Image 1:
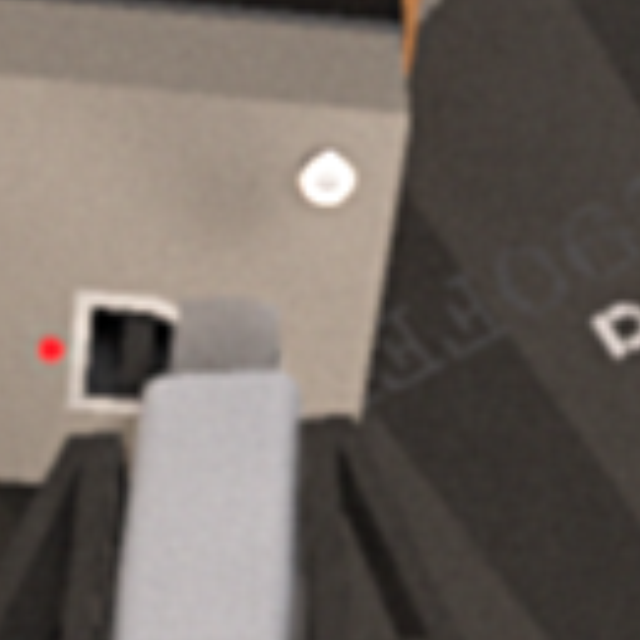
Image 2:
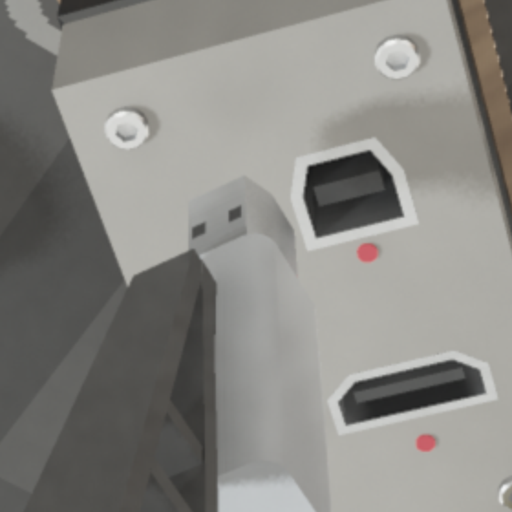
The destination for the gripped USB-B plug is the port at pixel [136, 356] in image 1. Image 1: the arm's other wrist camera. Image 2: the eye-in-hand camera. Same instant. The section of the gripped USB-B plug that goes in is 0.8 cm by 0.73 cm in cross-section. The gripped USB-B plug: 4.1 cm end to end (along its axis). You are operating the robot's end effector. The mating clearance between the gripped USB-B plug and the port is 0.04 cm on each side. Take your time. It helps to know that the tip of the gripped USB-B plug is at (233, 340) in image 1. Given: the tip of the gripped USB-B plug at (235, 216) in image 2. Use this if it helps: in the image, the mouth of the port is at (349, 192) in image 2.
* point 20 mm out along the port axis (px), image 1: (126, 504)
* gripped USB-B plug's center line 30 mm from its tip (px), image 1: (212, 593)
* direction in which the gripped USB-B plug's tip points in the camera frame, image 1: [0.07, -0.57, 0.82]
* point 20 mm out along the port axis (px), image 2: (358, 311)
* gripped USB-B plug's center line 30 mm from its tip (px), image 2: (242, 430)
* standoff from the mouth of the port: 10.8 mm
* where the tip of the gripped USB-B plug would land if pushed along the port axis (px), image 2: (236, 156)
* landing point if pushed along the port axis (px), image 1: (234, 265)
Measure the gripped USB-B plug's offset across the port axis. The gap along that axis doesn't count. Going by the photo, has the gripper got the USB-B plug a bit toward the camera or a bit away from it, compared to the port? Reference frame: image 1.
A bit toward the camera, 8.7 mm.
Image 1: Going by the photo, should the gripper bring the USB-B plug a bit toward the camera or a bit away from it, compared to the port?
A bit away from the camera, 8.7 mm.
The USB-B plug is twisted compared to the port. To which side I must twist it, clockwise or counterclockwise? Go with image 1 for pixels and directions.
Clockwise
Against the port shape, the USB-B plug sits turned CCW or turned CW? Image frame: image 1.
CCW
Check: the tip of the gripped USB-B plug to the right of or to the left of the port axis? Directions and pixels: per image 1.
right
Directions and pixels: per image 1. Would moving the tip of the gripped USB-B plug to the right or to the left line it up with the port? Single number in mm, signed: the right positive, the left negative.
-7.4
